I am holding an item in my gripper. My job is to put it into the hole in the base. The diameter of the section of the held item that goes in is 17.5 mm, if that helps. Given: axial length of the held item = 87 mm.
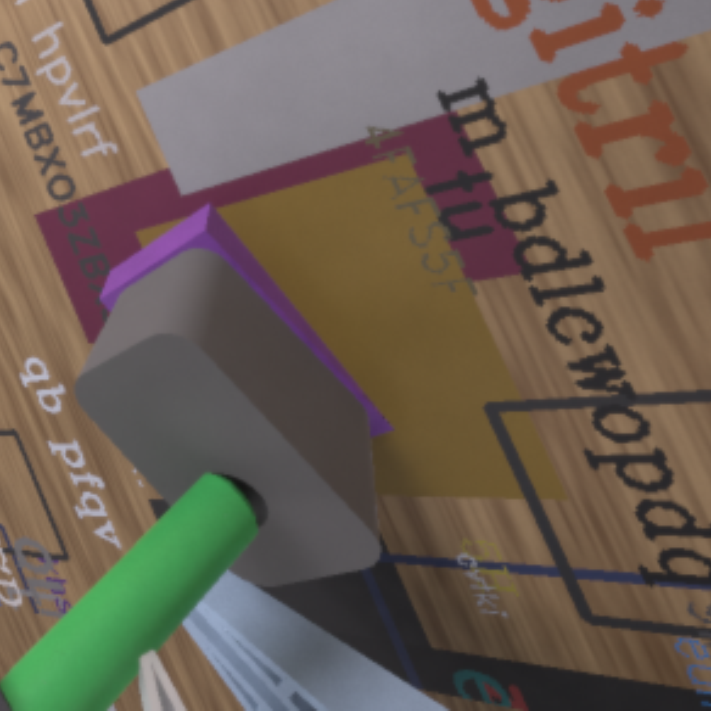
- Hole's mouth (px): [231, 501]
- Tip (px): [233, 500]
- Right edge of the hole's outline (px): [268, 515]
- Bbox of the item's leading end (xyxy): [212, 475, 255, 525]
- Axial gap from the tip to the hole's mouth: 3 mm
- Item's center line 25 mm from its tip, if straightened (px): [219, 594]
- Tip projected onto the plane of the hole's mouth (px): [234, 488]

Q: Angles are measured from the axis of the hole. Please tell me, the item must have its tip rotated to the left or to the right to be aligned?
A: To the left.

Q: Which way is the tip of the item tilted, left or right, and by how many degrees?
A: Right, 28 degrees

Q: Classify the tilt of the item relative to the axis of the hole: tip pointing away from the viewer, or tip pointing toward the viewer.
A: Toward

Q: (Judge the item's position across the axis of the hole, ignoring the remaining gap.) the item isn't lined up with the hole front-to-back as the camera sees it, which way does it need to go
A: back, away from the camera

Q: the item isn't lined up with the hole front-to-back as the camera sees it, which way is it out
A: forward, toward the camera
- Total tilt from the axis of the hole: 29°
